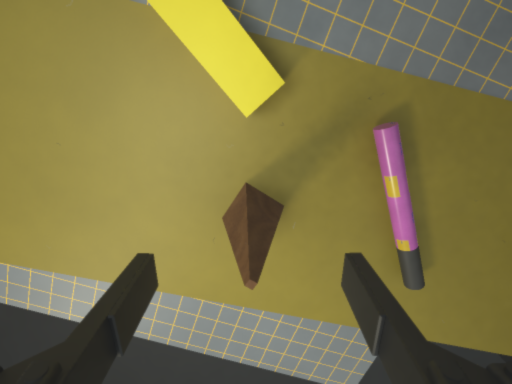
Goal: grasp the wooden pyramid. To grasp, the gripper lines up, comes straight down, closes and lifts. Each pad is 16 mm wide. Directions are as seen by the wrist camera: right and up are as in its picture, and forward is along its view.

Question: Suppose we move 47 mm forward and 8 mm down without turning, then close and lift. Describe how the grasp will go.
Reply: It's held firmly, and lifts cleanly.

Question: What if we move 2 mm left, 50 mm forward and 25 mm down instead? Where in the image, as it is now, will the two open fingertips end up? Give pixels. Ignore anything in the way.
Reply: (183, 287) and (312, 287)

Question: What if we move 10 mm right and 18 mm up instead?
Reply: (180, 226) and (366, 226)
